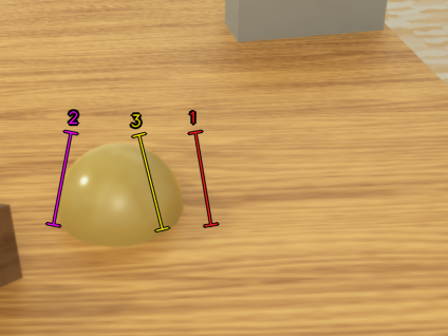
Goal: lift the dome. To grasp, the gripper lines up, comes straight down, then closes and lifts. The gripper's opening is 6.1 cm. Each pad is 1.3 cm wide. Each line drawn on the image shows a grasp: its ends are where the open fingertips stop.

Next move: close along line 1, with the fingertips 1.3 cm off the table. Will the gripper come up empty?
Yes.
